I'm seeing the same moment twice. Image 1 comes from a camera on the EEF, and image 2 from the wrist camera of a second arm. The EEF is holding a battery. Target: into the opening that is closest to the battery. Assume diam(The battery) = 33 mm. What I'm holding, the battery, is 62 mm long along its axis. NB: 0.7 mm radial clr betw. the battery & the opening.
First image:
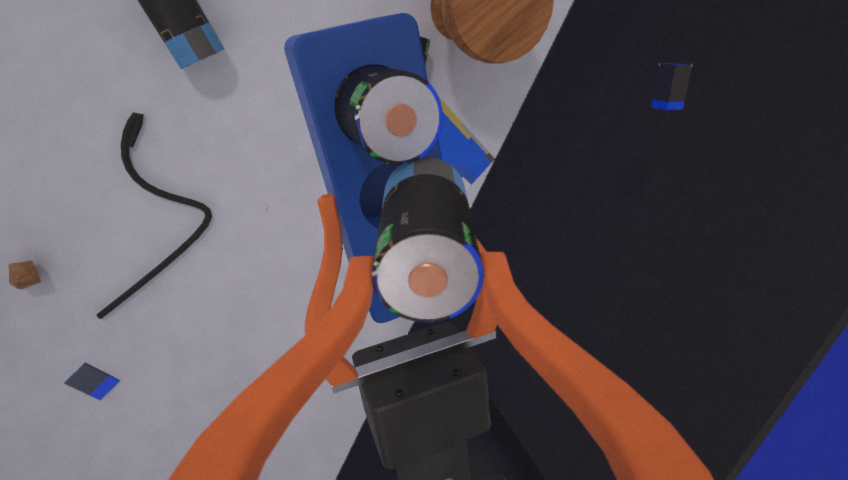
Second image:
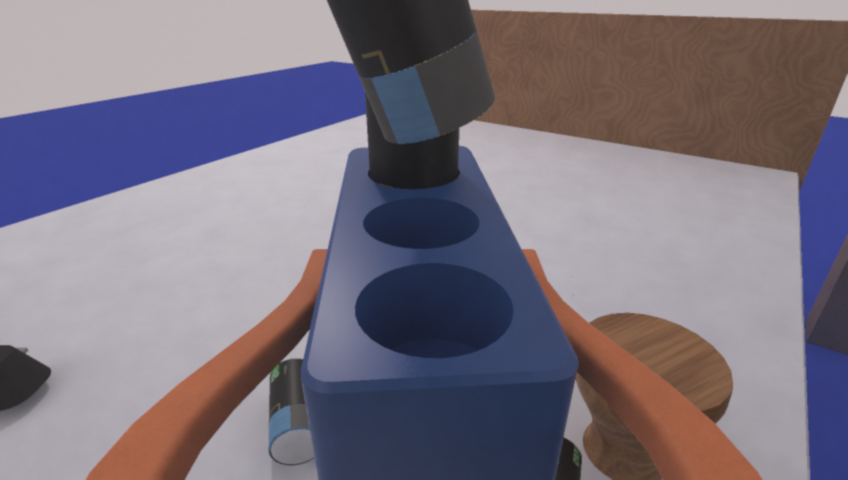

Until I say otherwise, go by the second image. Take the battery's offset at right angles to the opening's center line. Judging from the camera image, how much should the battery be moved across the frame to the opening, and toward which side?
5 mm toward the left

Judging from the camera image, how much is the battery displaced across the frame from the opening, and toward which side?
5 mm toward the right

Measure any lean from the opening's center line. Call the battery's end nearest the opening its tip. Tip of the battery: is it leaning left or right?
Right.

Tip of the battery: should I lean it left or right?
Left.

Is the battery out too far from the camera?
Yes

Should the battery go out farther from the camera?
No

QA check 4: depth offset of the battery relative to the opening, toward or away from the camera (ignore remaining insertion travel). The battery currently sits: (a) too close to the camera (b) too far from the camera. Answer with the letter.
b

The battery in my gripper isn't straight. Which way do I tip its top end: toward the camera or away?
Away from the camera.

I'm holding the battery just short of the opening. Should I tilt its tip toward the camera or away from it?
Toward the camera.
